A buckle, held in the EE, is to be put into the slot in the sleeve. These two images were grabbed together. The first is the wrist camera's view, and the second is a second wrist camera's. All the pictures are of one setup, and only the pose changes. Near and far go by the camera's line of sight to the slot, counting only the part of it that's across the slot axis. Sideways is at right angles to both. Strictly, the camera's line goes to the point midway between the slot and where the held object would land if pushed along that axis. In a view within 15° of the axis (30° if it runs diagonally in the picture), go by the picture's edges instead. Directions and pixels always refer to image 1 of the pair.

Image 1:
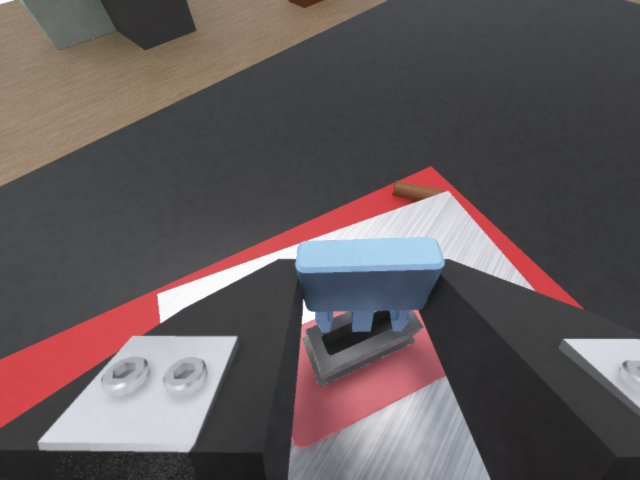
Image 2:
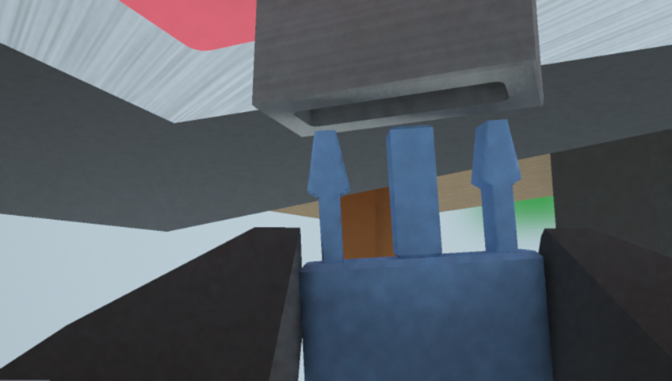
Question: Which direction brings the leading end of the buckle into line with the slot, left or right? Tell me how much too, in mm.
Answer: Right, 2.3 mm
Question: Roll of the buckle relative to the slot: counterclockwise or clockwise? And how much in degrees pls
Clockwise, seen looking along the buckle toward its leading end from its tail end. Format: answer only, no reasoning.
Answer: Clockwise, 23°
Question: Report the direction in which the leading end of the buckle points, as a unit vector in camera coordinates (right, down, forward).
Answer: [0.07, 0.64, 0.77]

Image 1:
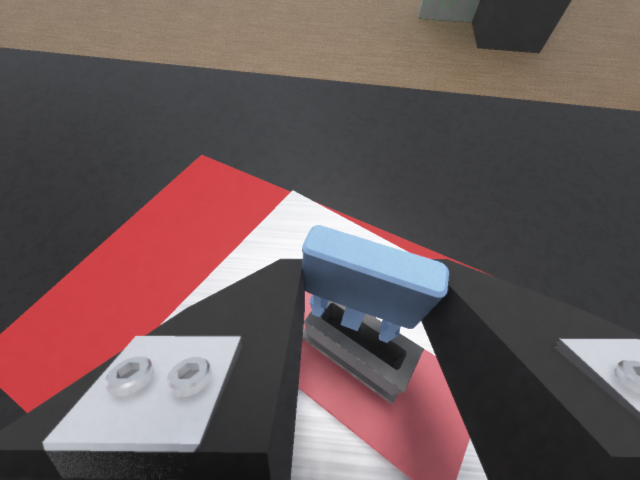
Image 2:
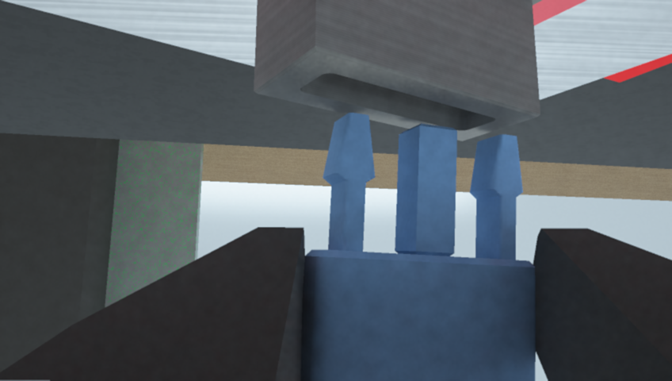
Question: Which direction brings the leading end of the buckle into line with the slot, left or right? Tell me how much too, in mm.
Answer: Right, 5.7 mm
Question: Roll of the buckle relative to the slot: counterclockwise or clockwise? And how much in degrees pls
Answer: Counterclockwise, 14°
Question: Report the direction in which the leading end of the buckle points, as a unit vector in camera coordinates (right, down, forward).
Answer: [-0.04, 0.59, 0.80]

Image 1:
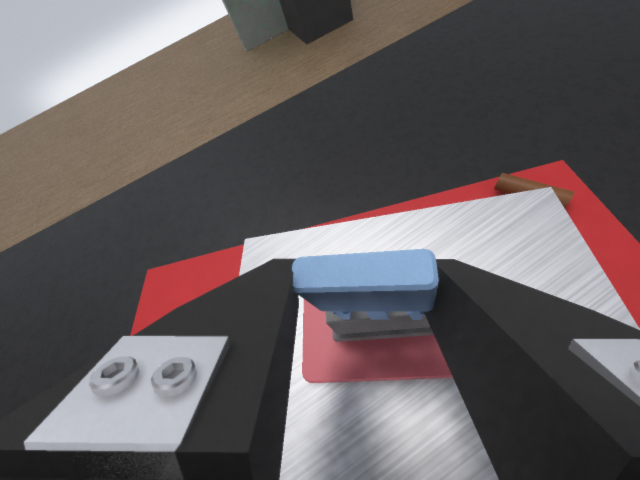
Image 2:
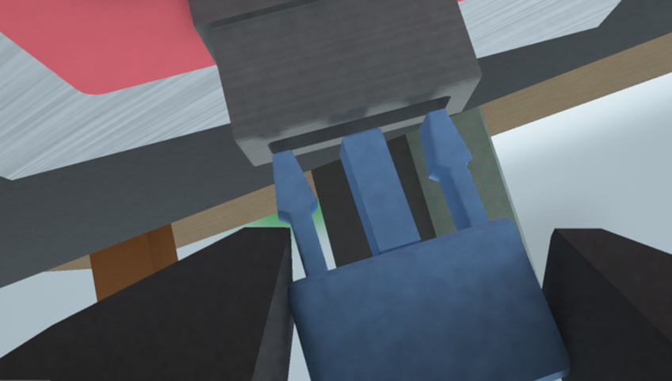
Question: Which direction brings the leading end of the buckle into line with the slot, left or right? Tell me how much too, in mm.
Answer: Left, 0.3 mm
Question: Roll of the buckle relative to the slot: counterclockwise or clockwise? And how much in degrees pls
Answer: Clockwise, 6°
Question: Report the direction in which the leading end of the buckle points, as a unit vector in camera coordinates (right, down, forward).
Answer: [0.31, 0.44, 0.84]

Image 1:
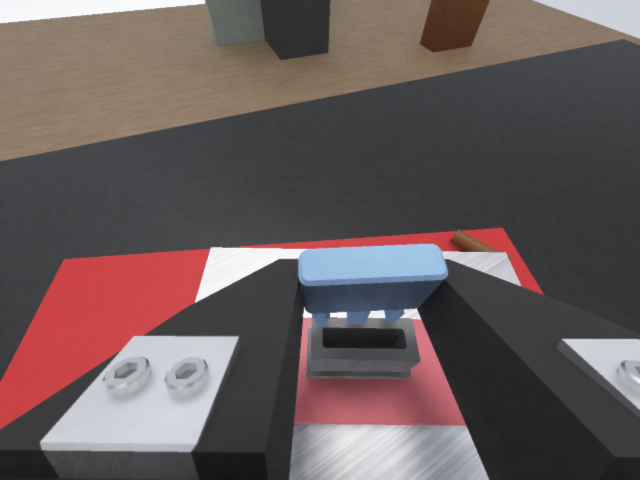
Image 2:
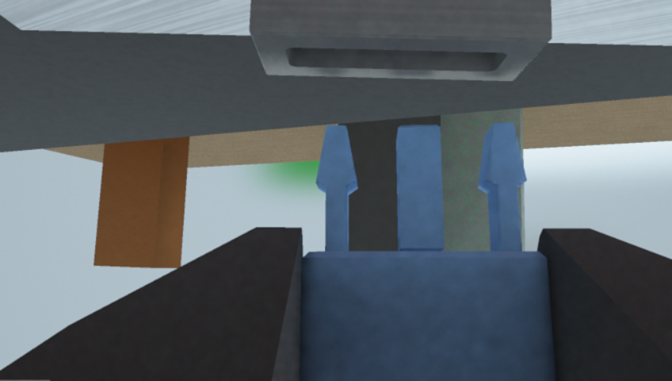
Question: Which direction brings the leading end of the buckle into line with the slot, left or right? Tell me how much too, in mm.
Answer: Right, 6.5 mm
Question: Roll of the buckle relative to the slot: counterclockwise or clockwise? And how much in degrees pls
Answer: Counterclockwise, 3°
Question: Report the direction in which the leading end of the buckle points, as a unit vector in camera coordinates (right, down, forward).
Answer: [0.01, 0.53, 0.85]

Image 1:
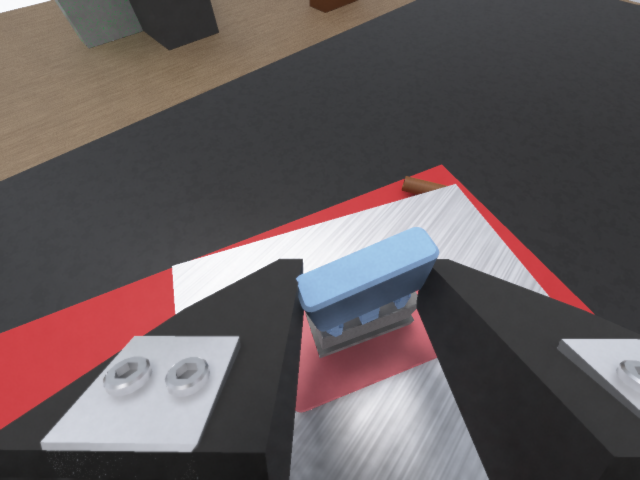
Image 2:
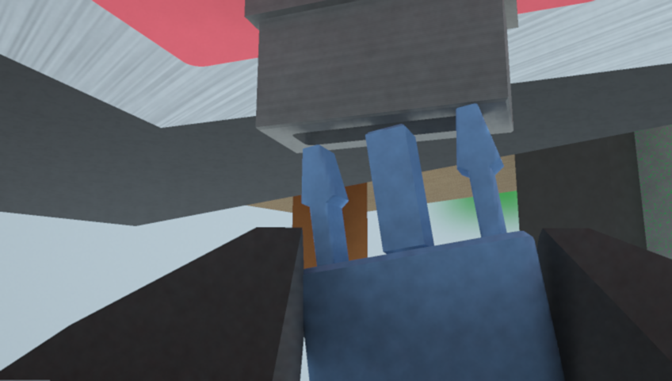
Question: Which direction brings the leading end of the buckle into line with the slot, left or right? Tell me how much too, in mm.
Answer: Left, 2.2 mm
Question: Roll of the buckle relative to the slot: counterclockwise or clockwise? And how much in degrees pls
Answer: Counterclockwise, 2°
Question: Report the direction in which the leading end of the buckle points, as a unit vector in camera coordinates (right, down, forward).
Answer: [0.14, 0.49, 0.86]
